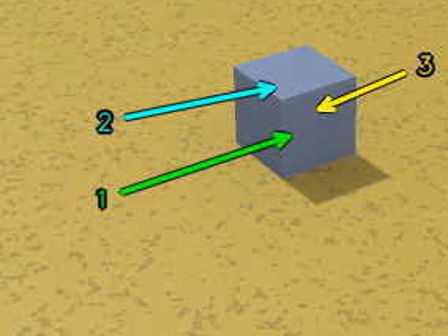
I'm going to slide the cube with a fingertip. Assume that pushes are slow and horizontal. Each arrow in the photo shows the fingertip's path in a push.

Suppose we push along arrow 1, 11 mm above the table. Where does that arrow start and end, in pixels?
From [122, 192] to [288, 136]

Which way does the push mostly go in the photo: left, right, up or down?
right

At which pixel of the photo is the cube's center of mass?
[294, 110]

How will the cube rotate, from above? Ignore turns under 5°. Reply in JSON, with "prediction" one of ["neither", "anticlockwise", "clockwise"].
{"prediction": "anticlockwise"}
